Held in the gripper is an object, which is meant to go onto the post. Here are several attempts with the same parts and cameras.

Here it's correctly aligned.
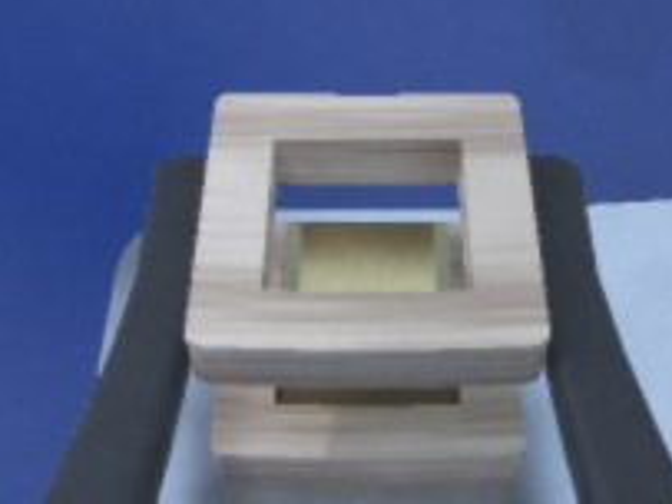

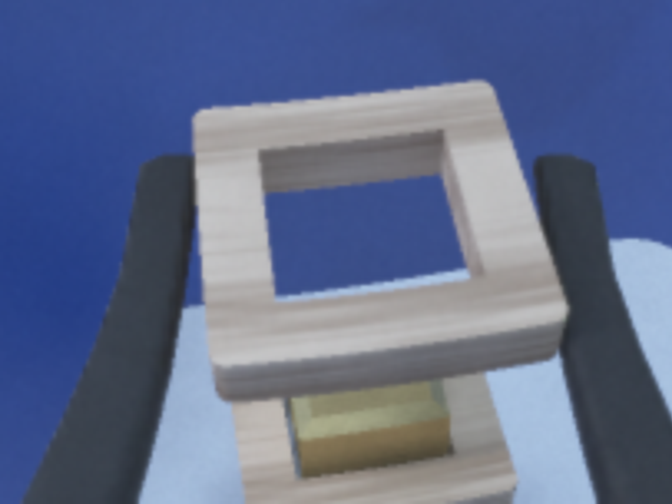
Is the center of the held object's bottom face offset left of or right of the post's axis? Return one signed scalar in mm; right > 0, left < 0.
0.6

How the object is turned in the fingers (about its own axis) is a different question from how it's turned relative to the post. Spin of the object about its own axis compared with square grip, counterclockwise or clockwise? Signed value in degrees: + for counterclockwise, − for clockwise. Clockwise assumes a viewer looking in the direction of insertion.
9

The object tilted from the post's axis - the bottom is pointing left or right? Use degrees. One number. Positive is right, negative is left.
0

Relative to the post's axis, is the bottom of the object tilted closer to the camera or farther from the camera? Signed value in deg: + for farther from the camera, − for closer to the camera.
0
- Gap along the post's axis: 28.0 mm

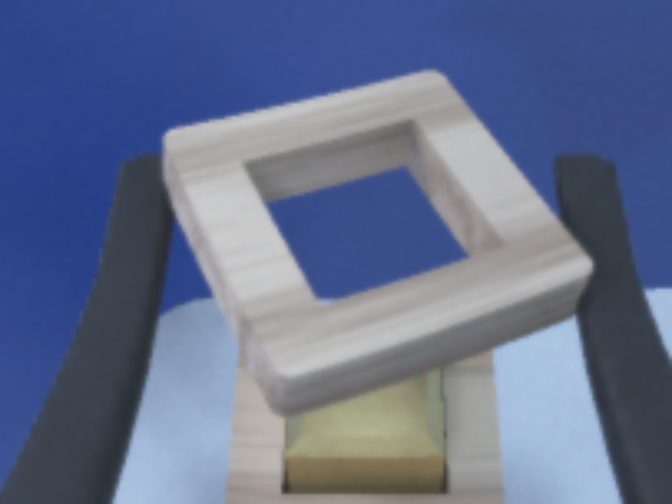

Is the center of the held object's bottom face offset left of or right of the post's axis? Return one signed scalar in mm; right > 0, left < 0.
-0.1

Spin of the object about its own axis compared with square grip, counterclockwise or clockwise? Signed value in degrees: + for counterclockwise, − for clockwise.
26

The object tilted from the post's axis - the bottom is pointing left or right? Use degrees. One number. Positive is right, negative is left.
-6

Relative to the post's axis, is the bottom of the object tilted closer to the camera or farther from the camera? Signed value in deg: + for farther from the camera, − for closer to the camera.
-5
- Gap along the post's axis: 26.1 mm

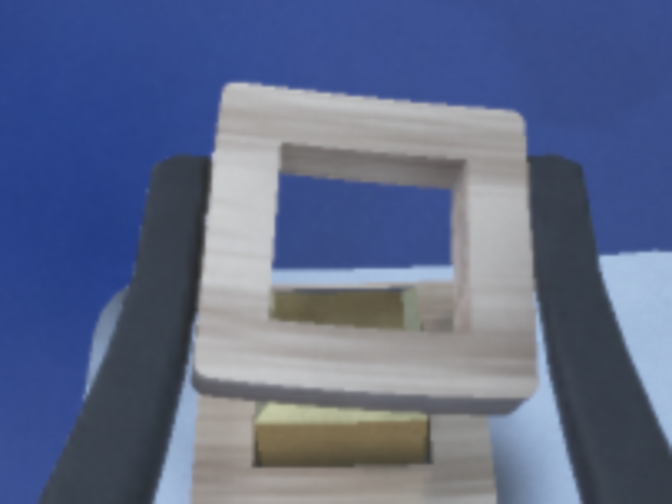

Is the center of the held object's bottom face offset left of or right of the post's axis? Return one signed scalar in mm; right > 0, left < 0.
2.7

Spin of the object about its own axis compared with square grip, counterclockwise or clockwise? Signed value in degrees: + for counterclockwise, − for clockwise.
-1

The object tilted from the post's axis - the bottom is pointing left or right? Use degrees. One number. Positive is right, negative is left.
-10

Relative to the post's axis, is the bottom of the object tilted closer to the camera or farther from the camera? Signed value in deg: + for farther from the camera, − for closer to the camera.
15
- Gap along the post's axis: 10.0 mm

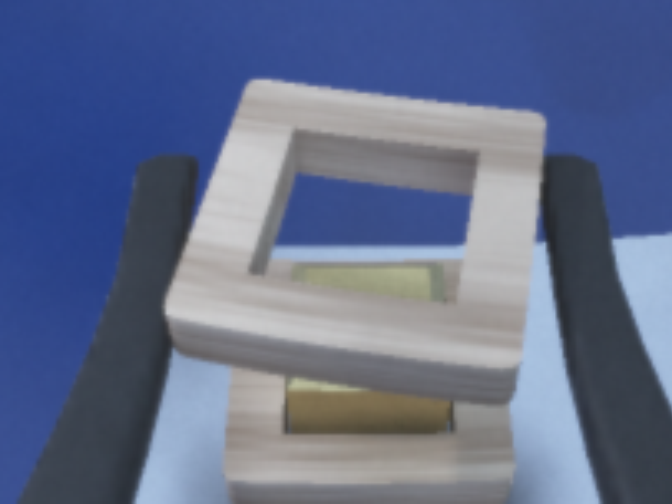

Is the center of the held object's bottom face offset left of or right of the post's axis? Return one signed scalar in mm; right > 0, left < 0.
0.1

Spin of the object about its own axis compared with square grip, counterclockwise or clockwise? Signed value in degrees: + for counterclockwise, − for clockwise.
-10

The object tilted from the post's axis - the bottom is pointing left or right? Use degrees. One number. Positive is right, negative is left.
0

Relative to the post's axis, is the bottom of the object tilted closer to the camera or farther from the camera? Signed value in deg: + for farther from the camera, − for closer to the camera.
0
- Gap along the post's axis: 16.1 mm

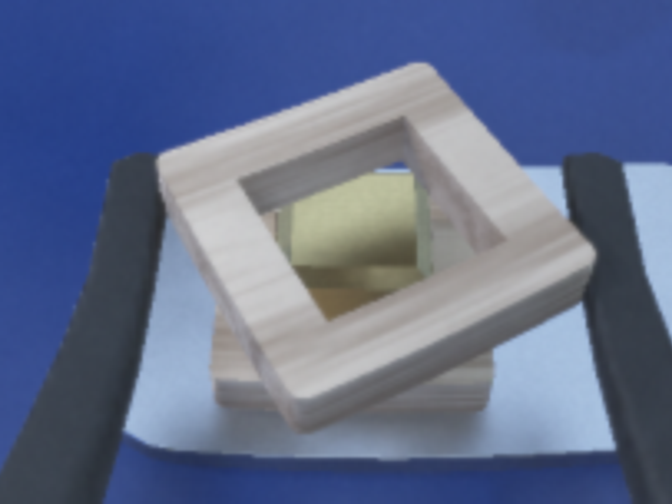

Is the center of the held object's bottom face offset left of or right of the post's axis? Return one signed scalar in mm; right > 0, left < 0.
1.7

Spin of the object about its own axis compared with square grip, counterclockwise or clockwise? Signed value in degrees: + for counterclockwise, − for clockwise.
29

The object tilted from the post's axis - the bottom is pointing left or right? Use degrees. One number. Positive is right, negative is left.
0

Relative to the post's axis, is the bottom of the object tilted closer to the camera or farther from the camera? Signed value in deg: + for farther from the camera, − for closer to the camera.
0
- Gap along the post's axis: 11.1 mm

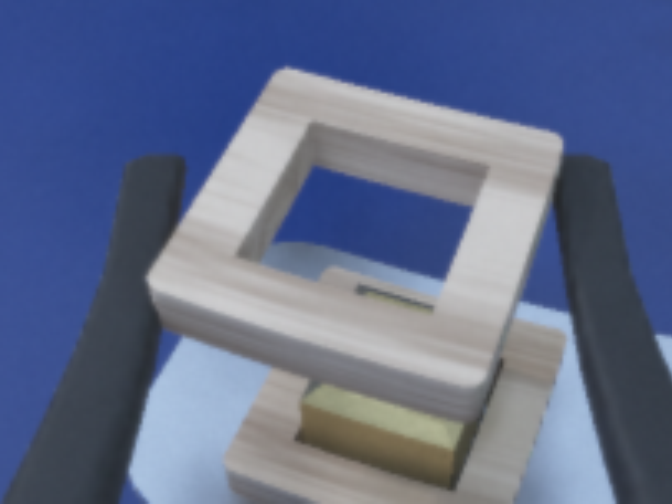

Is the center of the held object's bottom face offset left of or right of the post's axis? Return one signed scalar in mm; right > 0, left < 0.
-4.5

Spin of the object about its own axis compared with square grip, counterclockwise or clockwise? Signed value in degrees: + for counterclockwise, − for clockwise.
-20

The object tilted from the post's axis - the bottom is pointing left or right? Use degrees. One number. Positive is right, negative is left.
0

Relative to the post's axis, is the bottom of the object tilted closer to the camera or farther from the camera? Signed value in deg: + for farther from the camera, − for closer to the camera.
-1
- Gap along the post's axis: 18.8 mm

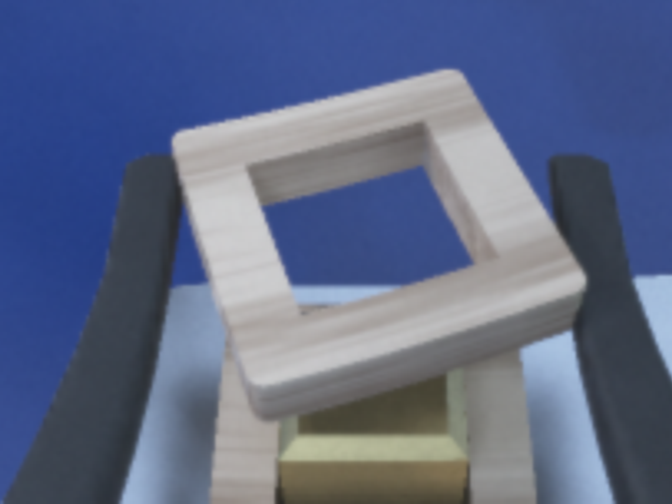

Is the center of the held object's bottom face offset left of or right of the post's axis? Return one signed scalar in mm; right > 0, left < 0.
-0.7

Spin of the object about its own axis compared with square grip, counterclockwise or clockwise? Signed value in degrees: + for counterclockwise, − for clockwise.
19

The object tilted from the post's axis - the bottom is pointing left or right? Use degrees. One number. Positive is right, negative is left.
0

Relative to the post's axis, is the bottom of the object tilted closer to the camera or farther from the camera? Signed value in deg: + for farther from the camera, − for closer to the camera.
0
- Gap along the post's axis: 4.5 mm
